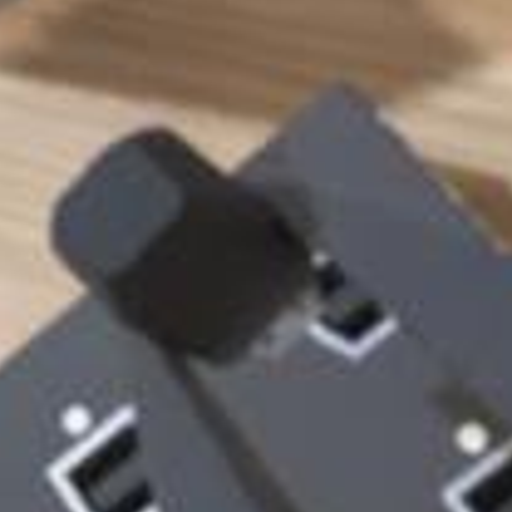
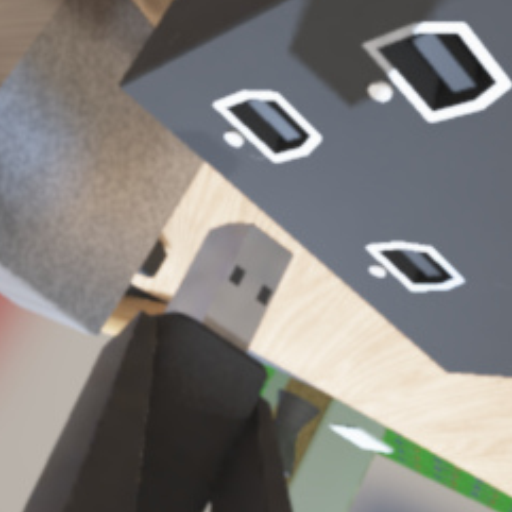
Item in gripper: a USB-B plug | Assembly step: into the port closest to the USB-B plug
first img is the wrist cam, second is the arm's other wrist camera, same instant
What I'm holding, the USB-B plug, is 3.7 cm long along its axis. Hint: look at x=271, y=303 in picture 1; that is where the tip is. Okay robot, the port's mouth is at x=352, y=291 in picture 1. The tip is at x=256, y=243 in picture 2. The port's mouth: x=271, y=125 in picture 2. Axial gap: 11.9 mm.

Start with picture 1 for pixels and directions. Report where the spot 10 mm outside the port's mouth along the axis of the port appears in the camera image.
x=323, y=270

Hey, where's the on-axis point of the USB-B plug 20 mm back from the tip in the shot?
x=195, y=256

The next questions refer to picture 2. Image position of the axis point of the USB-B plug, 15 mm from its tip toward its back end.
x=191, y=369

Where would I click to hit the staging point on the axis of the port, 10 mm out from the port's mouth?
x=230, y=200

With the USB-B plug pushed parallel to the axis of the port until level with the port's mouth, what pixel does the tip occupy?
x=301, y=154

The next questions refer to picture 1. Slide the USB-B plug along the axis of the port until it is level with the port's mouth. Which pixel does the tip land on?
x=308, y=327

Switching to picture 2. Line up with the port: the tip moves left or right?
left

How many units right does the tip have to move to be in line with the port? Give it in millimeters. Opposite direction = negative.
-4.3

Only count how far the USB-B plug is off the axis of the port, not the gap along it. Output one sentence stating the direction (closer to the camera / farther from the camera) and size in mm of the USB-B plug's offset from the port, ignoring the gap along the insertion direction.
The USB-B plug is 2.4 mm farther from the camera.

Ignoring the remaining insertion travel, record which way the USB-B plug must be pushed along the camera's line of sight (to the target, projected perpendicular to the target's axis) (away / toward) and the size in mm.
Toward, 2.4 mm
